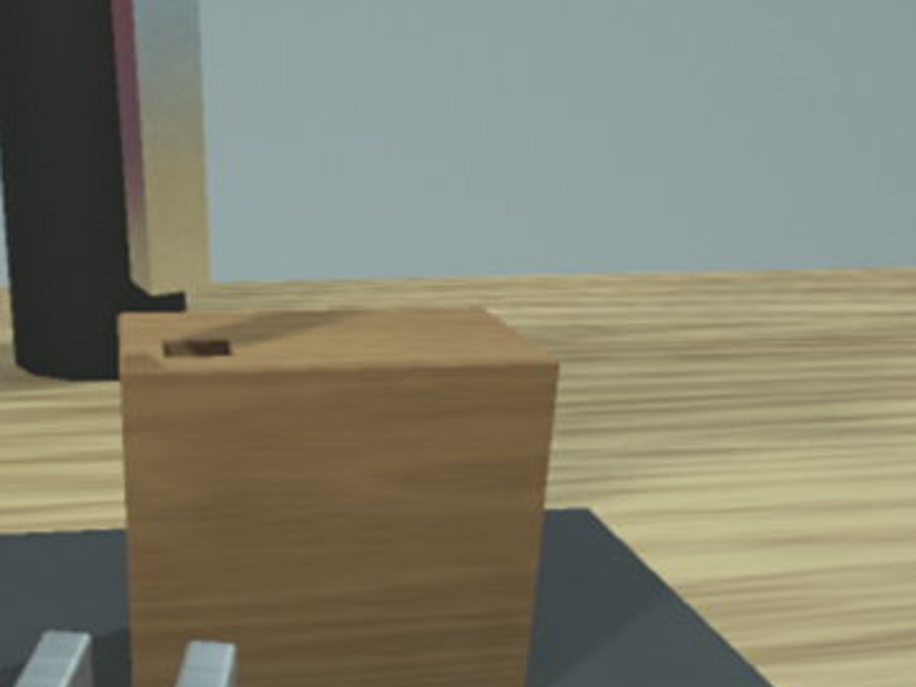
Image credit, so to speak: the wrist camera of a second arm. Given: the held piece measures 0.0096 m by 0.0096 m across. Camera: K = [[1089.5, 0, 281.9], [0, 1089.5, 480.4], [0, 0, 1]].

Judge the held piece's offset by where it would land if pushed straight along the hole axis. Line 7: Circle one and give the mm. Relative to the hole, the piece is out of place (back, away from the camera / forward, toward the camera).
Forward, toward the camera, 3.8 mm

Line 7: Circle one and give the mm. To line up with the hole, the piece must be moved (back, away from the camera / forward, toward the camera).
Back, away from the camera, 3.8 mm

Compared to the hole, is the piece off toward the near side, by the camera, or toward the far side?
Toward the near side, 3.8 mm.

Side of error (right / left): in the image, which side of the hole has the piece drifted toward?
Left

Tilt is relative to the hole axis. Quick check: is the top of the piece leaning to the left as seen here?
Yes.

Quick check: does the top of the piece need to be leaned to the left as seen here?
No.

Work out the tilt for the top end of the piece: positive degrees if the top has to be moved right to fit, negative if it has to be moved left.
+1.8°

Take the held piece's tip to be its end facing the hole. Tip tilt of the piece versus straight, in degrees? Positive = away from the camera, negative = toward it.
+4.4°

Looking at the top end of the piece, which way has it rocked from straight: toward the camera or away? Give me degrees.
Toward the camera, 4.4°
